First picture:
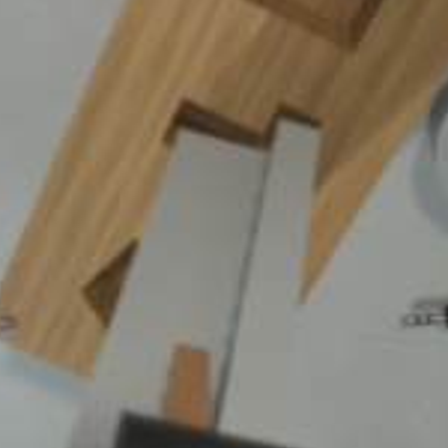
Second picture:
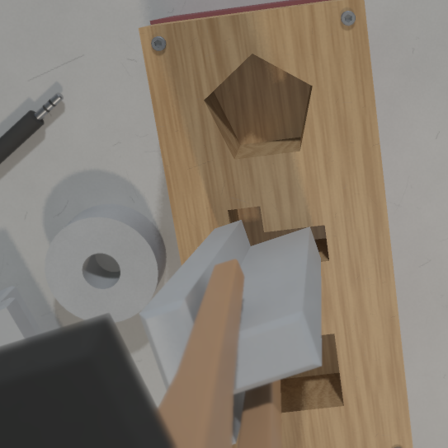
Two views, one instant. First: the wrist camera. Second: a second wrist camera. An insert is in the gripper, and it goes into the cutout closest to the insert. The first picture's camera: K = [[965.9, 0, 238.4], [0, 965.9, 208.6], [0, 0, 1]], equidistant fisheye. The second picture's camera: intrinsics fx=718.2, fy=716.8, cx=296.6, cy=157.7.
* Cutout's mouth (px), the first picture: (231, 148)
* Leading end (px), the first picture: (239, 163)
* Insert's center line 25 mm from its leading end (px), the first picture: (223, 228)
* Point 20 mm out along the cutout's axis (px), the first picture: (225, 184)
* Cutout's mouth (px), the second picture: (280, 248)
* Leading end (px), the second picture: (272, 256)
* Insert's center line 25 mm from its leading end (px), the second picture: (266, 273)
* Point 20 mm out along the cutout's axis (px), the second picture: (278, 272)
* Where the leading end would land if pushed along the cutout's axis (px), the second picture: (273, 249)
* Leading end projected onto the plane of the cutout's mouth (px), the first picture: (241, 153)
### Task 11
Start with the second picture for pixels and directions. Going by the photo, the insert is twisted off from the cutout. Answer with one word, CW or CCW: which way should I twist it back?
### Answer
CW
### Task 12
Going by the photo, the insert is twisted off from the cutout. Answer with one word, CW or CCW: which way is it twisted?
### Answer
CCW
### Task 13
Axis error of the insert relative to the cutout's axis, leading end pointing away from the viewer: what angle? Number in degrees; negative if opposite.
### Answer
9
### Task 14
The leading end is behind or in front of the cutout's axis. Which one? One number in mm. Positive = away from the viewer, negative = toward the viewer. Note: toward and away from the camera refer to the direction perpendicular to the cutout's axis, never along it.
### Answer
0.6
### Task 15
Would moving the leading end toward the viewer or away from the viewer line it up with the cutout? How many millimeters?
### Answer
0.6 mm toward
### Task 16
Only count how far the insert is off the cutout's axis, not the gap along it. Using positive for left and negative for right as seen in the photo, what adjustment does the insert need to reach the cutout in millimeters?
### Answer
-2.3 mm
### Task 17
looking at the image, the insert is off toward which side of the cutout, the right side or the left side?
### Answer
the left side
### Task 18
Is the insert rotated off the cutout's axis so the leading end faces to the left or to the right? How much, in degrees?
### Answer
2° right
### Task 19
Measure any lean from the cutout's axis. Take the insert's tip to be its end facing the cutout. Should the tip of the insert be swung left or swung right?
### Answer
It should be swung left.
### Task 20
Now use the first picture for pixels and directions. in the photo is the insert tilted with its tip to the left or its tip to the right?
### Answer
right
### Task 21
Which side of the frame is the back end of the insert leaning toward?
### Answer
Left
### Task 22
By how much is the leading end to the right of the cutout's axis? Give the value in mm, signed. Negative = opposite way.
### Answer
2.3
